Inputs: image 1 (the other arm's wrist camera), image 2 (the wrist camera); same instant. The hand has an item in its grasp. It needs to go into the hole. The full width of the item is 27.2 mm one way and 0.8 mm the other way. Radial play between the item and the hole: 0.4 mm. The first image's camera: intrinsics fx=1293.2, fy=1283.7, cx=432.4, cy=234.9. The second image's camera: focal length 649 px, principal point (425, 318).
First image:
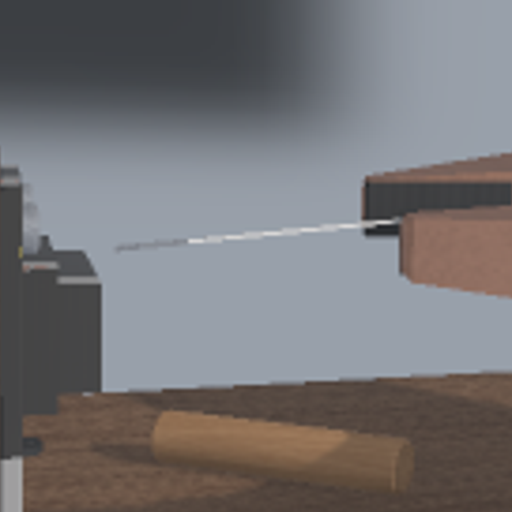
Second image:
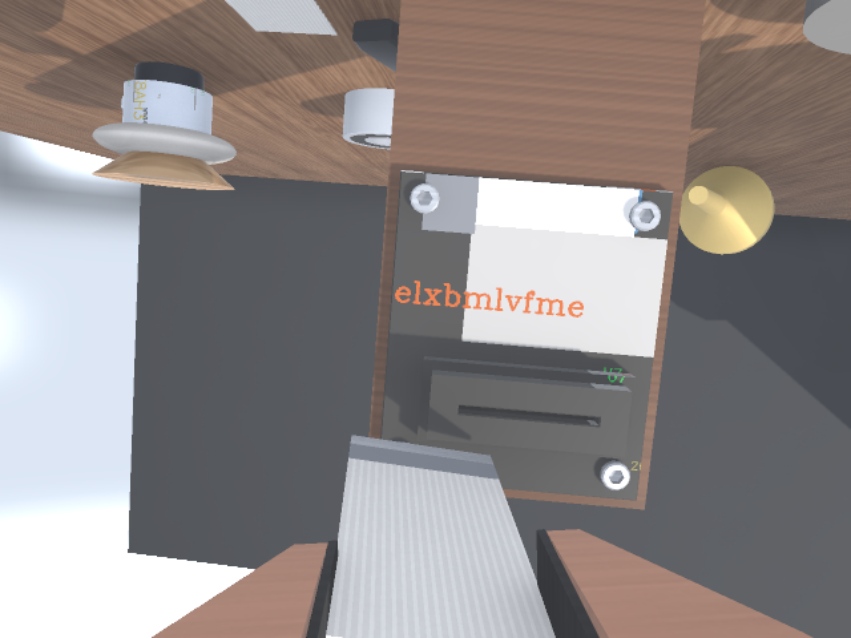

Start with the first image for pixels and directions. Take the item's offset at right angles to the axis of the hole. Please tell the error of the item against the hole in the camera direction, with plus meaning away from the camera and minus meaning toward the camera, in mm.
+19.6 mm
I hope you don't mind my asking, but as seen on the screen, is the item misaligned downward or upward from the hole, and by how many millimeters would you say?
Upward, 9.3 mm
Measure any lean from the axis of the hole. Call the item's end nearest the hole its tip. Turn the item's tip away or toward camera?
toward
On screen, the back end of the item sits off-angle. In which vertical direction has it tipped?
Up
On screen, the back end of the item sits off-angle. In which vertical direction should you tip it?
Down
